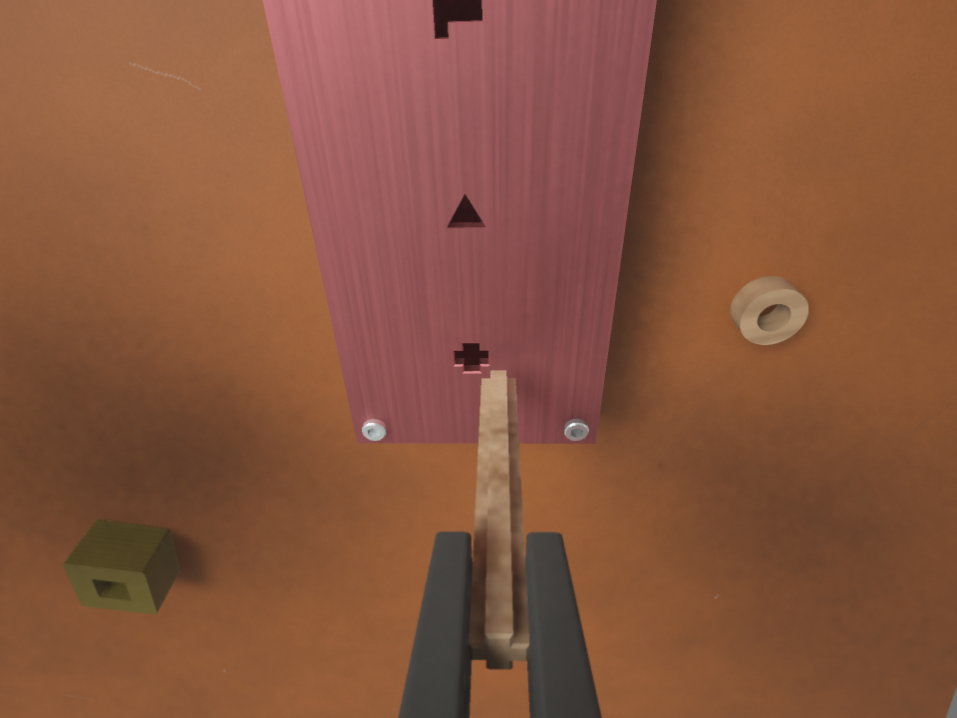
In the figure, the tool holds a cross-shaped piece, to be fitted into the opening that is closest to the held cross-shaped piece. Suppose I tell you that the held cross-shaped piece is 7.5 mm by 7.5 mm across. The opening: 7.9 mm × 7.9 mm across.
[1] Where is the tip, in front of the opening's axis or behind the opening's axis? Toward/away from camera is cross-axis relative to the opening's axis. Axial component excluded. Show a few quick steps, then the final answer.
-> Tip at (498, 383), opening at (471, 358)
Gap along the axis ≈ 7.5 mm
Pushed straight in, it lands at (498, 363)
Its miss has a component of 4.7 px away from the viewer
Scale that way ≈ 3.5 px/mm
Offset = 4.7 / 3.5 = 1.3 mm
Answer: Behind
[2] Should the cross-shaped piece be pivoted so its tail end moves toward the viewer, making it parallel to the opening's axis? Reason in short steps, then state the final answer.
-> If it were straight, the cross-shaped piece would be seen about 38° from end-on
It's seen about 33° from end-on
Its tail end leans 38 - 33 = 5° toward the viewer, so its tip points away from the viewer
Answer: No
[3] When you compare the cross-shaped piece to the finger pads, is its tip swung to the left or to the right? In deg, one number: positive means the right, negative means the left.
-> 0
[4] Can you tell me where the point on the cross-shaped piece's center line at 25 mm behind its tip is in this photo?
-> (498, 459)
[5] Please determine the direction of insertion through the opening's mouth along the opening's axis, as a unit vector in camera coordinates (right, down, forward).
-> [0.03, -0.58, 0.82]
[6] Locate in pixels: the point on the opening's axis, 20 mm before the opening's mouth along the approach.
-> (467, 415)
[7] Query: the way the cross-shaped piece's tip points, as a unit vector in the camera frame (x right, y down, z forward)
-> [0.03, -0.51, 0.86]
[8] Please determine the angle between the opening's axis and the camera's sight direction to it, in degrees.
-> 35
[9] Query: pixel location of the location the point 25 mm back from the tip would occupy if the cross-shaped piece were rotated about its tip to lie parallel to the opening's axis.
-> (499, 466)
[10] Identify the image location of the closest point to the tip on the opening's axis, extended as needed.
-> (470, 378)
